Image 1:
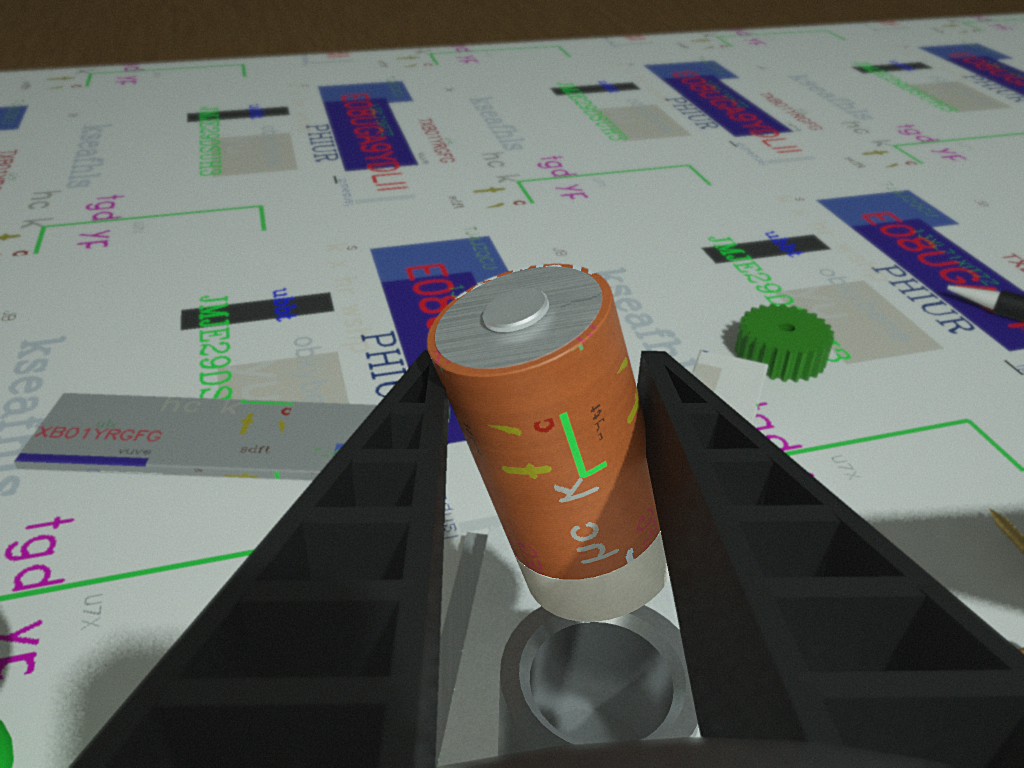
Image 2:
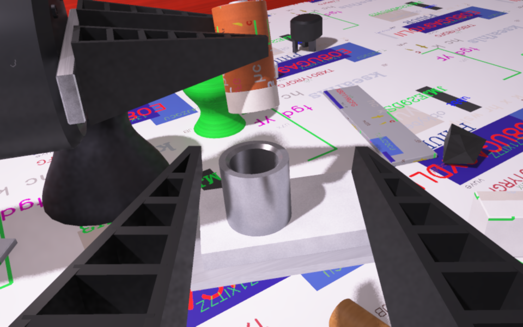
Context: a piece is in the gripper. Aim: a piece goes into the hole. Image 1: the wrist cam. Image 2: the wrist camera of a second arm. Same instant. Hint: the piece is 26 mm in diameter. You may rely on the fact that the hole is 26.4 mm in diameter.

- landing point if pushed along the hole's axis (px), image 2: (258, 154)
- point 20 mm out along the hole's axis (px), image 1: (612, 602)
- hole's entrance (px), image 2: (253, 158)
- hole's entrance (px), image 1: (602, 673)
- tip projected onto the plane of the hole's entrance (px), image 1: (587, 658)
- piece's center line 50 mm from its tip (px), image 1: (517, 313)
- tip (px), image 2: (254, 108)
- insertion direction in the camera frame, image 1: [-0.02, 0.80, 0.60]
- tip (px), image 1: (600, 558)
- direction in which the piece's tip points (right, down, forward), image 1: [0.28, 0.77, 0.57]
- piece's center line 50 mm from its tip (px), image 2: (238, 4)
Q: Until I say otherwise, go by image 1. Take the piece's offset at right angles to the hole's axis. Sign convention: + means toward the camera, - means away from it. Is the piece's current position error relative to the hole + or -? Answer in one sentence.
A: The error is -.
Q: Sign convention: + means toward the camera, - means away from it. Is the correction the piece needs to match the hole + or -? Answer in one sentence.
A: The correction is +.
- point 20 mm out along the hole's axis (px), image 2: (250, 124)
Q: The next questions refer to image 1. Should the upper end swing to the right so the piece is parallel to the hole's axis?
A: yes
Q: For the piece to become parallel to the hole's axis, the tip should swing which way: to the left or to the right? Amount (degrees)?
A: left, 17.5°
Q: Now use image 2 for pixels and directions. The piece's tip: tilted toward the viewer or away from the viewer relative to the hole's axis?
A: toward
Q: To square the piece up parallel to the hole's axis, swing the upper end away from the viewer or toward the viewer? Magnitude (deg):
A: toward, 17.4°
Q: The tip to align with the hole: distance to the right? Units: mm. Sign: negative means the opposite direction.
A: -3
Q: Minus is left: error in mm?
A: 3 mm
